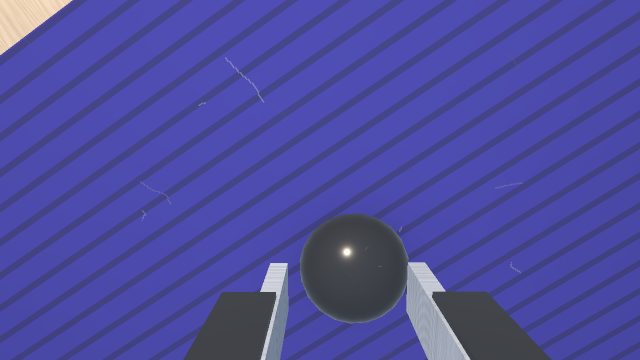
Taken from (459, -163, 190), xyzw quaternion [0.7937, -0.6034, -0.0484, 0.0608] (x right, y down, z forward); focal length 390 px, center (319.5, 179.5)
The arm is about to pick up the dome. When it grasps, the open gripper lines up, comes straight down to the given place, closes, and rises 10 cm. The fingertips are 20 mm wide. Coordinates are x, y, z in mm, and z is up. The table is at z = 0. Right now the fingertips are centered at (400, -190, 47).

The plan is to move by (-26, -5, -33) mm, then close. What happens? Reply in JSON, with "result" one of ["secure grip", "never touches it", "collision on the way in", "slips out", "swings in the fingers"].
{"result": "collision on the way in"}
